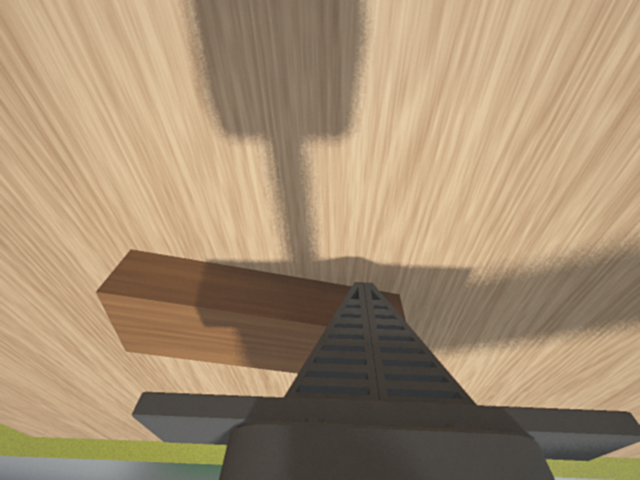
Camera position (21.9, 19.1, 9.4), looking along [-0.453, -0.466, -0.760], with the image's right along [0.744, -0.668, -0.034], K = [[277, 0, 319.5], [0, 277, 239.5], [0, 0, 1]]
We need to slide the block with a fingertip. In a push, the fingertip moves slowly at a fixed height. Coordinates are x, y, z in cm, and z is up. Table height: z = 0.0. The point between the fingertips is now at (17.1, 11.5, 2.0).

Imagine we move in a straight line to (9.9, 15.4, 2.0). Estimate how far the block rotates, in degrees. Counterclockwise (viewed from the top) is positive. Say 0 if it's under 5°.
13

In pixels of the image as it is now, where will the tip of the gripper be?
(185, 311)

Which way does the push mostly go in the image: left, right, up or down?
left

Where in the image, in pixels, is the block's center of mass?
(263, 322)

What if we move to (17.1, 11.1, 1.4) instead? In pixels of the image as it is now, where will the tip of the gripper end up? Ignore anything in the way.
(367, 283)

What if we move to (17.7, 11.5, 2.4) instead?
(376, 290)

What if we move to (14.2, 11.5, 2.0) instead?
(310, 314)

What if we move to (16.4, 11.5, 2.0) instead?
(350, 294)

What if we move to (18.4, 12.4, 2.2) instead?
(379, 265)

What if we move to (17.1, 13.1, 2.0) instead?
(338, 269)
